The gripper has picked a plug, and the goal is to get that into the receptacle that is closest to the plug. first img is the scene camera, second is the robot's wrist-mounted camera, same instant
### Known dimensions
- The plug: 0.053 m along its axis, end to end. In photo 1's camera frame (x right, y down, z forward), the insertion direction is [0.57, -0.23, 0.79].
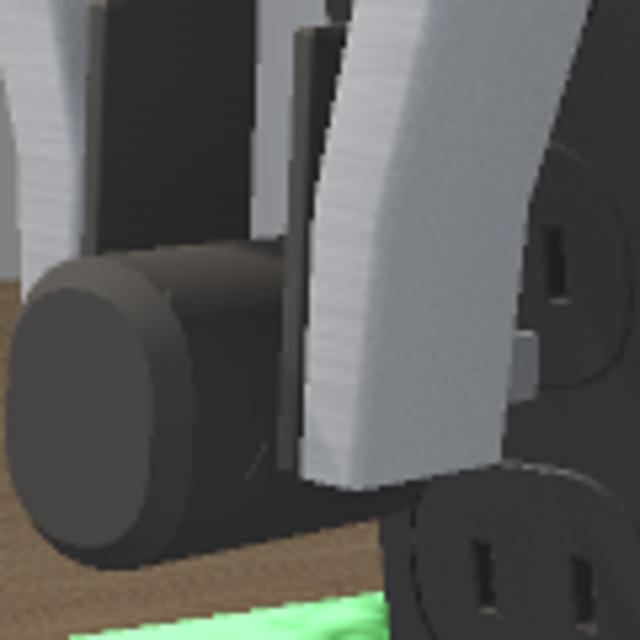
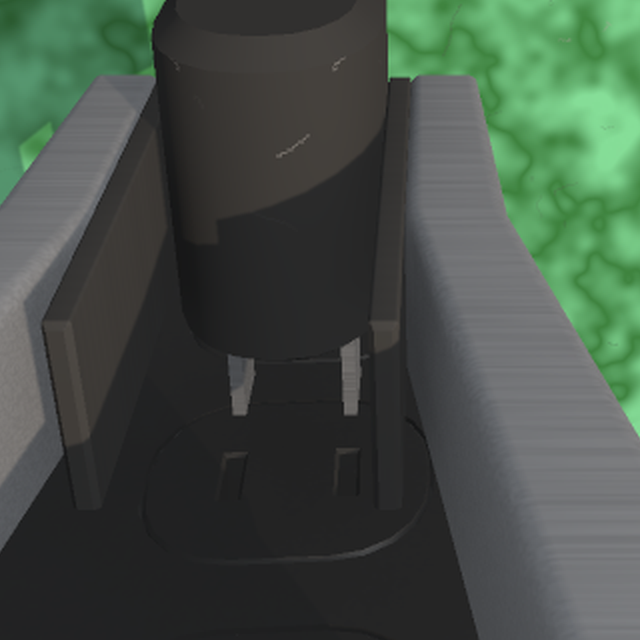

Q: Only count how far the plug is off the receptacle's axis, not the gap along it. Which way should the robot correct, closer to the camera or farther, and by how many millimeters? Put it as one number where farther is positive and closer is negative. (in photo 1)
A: -3.5 mm
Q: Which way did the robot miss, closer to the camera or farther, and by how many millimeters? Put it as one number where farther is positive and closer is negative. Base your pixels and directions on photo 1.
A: +3.5 mm
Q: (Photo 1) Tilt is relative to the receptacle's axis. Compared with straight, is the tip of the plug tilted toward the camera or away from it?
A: The tip is tilted 3° away from the camera.
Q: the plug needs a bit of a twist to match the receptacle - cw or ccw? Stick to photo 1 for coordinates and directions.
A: ccw
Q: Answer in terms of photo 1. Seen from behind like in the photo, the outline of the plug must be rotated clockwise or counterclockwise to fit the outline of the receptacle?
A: counterclockwise
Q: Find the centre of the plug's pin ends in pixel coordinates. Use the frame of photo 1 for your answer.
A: (483, 354)
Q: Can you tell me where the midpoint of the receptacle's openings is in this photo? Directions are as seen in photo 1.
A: (503, 259)
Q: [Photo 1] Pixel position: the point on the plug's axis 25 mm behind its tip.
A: (305, 382)
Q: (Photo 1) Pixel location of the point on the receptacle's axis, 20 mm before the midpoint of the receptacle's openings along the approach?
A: (363, 308)
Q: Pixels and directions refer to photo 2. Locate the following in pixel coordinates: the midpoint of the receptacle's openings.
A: (289, 473)
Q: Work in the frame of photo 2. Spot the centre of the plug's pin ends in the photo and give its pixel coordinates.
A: (298, 396)
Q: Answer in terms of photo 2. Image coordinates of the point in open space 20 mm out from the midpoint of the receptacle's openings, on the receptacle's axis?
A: (282, 312)
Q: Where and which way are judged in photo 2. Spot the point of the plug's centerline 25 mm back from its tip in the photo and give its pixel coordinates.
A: (287, 220)
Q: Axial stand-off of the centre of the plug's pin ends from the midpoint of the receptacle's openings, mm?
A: 3.5 mm
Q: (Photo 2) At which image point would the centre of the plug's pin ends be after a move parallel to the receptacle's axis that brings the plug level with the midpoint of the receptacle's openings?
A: (299, 422)
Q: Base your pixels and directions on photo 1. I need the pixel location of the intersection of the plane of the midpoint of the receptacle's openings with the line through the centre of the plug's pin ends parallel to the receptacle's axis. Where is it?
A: (507, 345)
